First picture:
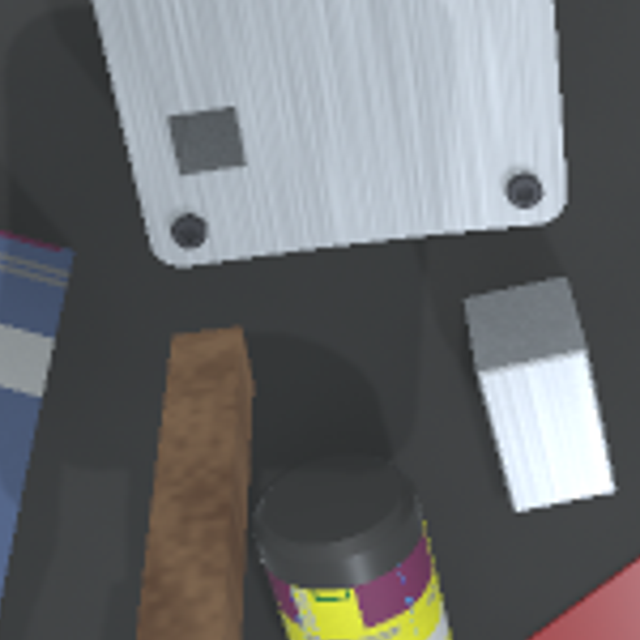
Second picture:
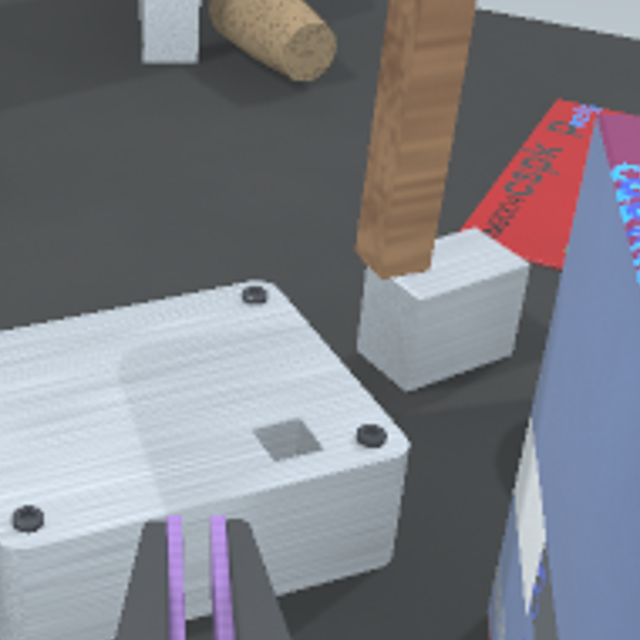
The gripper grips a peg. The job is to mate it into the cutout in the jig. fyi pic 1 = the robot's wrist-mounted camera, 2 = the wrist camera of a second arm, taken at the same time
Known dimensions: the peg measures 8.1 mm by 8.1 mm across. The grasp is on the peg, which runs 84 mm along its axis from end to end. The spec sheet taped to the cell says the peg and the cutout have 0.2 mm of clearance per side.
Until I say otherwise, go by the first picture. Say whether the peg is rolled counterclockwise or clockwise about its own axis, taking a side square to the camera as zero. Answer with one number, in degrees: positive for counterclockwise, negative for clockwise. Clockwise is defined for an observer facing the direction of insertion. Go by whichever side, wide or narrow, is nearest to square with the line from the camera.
14.5

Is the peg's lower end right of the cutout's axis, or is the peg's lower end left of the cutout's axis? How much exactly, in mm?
right, 3.1 mm

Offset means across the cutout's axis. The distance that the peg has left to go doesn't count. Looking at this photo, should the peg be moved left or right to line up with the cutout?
It should be moved left.

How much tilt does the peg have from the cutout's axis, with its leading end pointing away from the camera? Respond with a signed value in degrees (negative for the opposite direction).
-0.8

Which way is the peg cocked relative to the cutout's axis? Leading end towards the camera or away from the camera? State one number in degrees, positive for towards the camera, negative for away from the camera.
0.8

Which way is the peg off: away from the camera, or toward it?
away

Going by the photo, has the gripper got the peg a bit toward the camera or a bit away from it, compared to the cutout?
A bit away from the camera, 14.2 mm.

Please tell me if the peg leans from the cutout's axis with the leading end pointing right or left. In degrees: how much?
right, 0.5°

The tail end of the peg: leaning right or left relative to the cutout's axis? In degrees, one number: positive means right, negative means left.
-0.5
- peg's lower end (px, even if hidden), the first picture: [213, 357]
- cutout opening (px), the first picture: [206, 141]
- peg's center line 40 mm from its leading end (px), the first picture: [194, 582]
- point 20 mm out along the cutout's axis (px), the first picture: [199, 211]
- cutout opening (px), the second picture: [287, 439]
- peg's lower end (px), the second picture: [391, 263]
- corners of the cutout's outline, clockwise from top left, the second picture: [251, 429], [299, 417], [324, 449], [274, 461]
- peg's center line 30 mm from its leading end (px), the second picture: [420, 75]
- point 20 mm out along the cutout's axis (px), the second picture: [297, 334]
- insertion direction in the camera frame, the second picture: [0.00, 0.81, 0.59]
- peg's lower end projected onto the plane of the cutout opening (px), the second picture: [370, 421]
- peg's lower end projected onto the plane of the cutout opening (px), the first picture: [222, 238]

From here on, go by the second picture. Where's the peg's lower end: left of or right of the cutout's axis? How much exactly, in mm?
right, 12.7 mm

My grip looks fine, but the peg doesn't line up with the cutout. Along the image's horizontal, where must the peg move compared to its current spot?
To the left of it.
